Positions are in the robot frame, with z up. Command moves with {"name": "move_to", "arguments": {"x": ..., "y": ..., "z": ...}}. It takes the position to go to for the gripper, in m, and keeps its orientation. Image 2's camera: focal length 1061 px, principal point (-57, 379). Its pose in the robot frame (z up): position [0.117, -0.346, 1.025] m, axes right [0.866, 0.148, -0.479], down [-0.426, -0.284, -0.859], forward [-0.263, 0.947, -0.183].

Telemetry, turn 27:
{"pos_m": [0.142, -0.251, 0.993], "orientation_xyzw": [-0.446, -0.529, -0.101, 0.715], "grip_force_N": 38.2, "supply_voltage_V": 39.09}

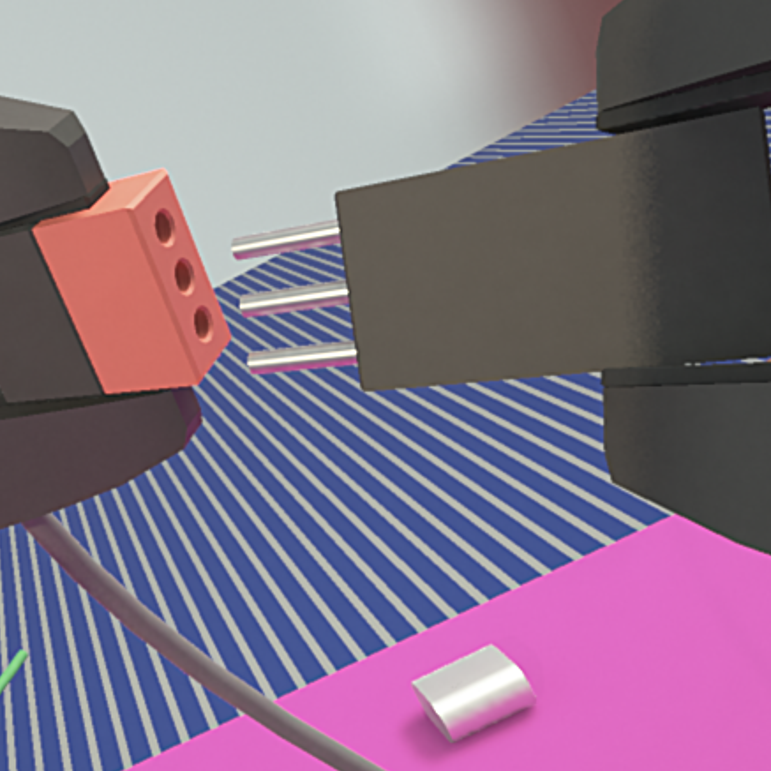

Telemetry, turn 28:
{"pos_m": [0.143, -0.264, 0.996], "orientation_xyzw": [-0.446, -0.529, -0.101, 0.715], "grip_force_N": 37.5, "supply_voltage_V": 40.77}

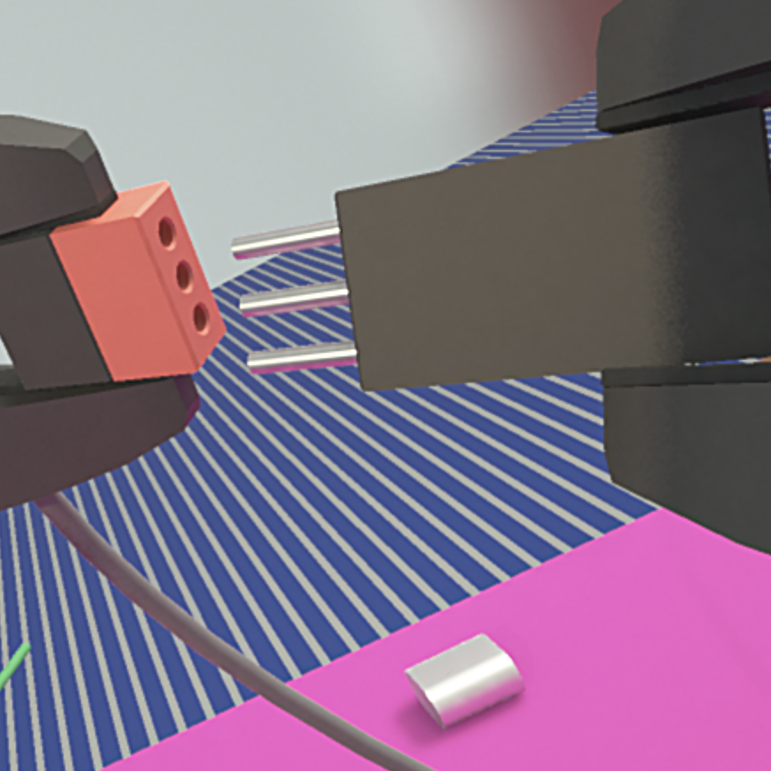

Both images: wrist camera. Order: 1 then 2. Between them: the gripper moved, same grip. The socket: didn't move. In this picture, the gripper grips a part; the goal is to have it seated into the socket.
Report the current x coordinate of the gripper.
0.143 m

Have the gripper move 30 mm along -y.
{"name": "move_to", "arguments": {"x": 0.143, "y": -0.294, "z": 0.996}}

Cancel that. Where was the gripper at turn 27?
[0.142, -0.251, 0.993]
